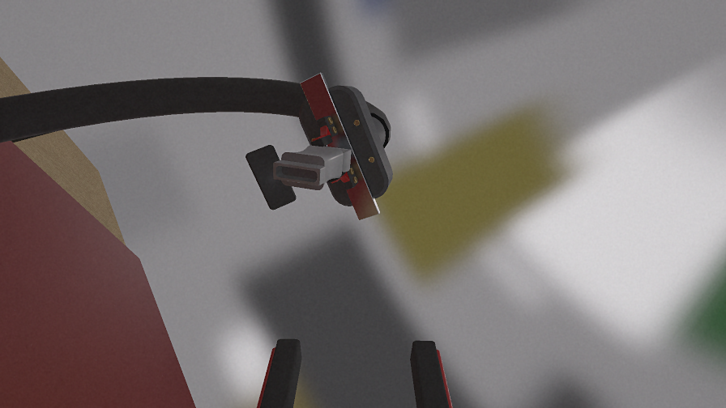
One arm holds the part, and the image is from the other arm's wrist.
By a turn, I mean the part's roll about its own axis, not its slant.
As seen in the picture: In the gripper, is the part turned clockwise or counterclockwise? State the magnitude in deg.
Clockwise, 28°
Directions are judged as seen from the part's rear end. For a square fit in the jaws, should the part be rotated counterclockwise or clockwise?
Clockwise
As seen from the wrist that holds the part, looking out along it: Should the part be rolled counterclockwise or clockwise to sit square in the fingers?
Clockwise
